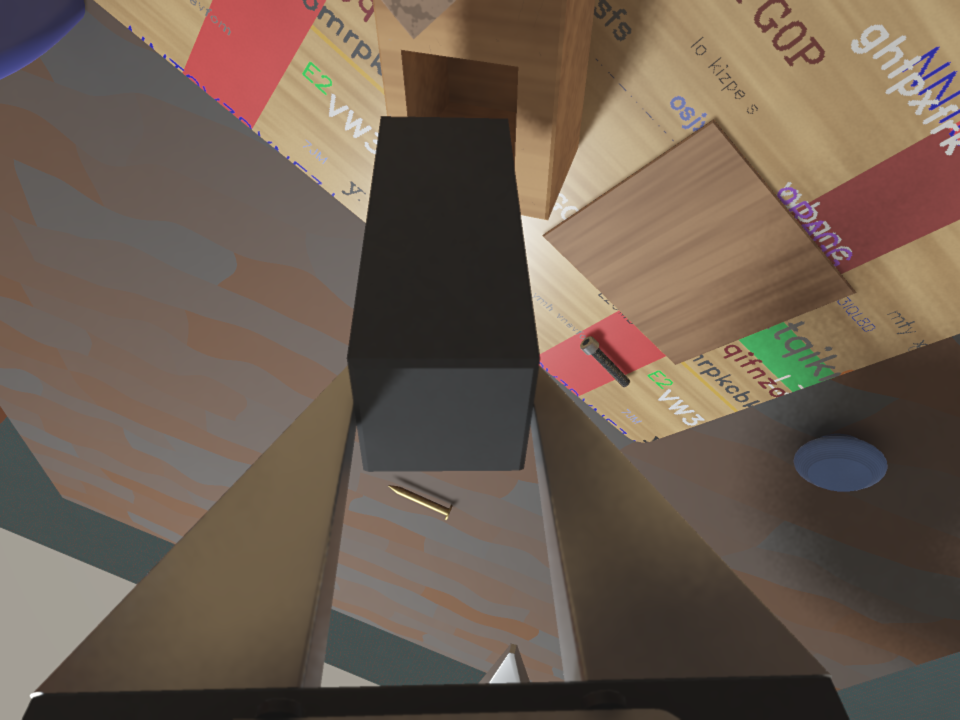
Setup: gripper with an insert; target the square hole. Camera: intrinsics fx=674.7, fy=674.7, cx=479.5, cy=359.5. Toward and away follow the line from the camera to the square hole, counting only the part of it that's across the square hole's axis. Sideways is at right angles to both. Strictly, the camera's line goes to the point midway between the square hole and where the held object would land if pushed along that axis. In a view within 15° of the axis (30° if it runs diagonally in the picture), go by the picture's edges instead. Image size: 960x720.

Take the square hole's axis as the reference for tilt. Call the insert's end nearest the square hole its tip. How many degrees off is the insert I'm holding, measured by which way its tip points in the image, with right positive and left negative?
-15.6°

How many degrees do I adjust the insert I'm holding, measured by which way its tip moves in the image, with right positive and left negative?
15.6°

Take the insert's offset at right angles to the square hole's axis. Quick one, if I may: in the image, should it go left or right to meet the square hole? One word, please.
left

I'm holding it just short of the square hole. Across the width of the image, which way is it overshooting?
To the right.

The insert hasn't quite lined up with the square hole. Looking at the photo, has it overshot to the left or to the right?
It has overshot to the right.

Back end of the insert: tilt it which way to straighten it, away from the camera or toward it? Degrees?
Away from the camera, 13.3°

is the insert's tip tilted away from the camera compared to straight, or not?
yes

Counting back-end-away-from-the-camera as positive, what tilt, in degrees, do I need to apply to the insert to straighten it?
13.3 degrees

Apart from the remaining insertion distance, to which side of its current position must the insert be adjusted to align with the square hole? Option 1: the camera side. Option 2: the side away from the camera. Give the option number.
1

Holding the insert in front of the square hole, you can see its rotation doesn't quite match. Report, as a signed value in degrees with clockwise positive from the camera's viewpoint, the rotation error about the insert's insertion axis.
+2.3 degrees

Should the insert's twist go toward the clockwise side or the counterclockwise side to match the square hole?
counterclockwise

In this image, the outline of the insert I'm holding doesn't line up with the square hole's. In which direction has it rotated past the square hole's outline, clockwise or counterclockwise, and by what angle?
Clockwise, 2.3°.
